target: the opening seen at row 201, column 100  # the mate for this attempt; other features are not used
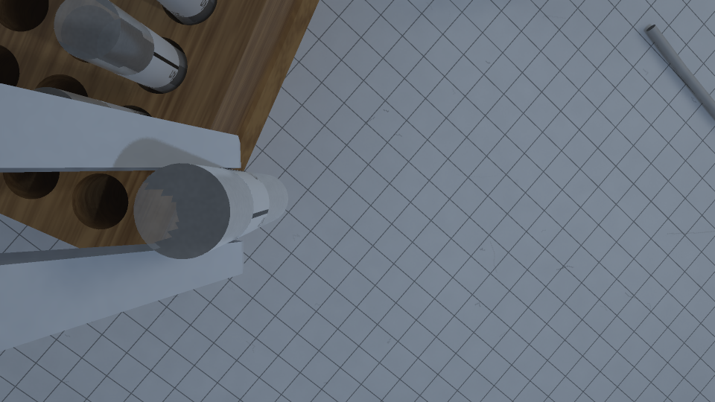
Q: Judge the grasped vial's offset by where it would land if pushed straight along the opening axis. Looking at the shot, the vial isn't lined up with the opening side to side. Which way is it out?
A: Right

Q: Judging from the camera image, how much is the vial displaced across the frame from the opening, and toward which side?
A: 45 mm toward the right

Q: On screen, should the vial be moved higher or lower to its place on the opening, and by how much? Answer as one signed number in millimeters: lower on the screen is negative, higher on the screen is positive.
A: -1 mm

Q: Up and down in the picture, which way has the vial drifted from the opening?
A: Up
